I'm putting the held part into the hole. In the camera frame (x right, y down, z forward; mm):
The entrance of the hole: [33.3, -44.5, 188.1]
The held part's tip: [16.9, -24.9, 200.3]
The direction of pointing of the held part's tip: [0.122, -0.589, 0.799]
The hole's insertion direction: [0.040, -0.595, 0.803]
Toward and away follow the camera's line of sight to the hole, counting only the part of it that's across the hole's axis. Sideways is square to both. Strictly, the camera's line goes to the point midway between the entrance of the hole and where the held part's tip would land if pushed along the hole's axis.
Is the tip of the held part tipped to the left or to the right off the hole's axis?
right
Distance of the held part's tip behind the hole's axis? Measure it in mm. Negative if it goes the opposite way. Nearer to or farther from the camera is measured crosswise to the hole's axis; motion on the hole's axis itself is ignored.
19.2
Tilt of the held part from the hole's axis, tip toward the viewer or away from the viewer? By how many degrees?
away, 1°
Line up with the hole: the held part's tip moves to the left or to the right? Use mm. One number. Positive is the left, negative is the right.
-20.6
